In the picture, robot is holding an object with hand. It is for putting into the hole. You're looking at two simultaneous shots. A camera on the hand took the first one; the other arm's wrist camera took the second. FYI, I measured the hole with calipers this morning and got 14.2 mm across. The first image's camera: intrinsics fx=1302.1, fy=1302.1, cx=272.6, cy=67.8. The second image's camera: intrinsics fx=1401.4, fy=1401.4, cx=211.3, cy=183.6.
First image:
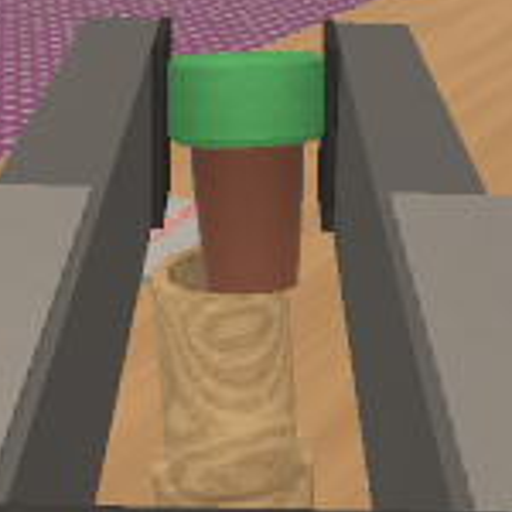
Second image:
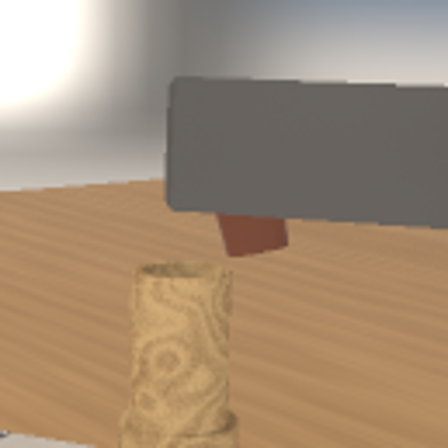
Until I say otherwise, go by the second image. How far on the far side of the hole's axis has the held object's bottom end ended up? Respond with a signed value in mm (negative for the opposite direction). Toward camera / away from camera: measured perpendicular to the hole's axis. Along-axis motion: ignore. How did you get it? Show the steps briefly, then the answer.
The second image: tip at [258, 250], hole at [181, 270]
The first image: tip at [251, 284], hole at [219, 269]
Let g be the gap along the axis, d the offset away from the second image's camera, and s the offset to the right in the second image
s ≈ 14.1 mm
In the second image it looks 3.8 mm out along the axis: 0.98 g + 0.2 d - 0.01 s = 3.8
In the first image it looks 3.9 mm across the axis (right is positive): 0.97 d + 0.25 s = 3.9
Solving: g = 3.9 mm, d = 0.4 mm
=> 0.4

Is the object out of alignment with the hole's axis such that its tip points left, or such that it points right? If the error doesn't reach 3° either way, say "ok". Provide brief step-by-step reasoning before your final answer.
Tip at [258, 250]
10 mm back along its center line: [247, 197]
If it were straight, that would be at [259, 197]
The difference has a component of 11.4 px left
At about 5.44 px/mm, that's 11.4 / 5.44 = 2.1 mm
Its top leans asin(2.1 / 10) = 12° that way, so its tip points right
=> Right

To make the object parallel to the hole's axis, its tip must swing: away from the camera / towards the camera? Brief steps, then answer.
If it were straight, the object would be seen about 79° from end-on
It's seen about 84° from end-on
Its top leans 84 - 79 = 5° away from the camera, so its tip points towards the camera
=> Away
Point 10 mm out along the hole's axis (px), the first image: [214, 200]
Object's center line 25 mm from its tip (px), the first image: [245, 82]
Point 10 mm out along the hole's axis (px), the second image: [182, 216]
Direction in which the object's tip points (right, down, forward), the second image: [0.19, 0.98, 0.04]
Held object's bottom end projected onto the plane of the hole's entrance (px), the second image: [257, 271]
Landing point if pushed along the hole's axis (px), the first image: [253, 312]
